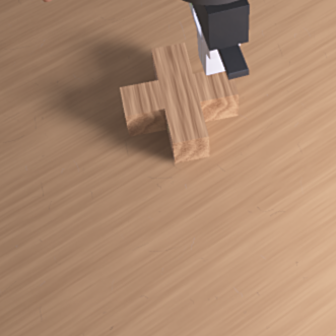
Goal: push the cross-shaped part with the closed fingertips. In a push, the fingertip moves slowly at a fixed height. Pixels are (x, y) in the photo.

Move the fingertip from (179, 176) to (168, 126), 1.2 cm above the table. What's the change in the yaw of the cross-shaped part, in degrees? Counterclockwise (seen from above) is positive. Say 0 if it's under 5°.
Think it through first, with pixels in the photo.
In the photo, it goes mostly up.
The center of mass is at (179, 101).
The push's line passes left of the center of mass.
Pushing up, left of the center of mass, turns it clockwise.
Answer: -8
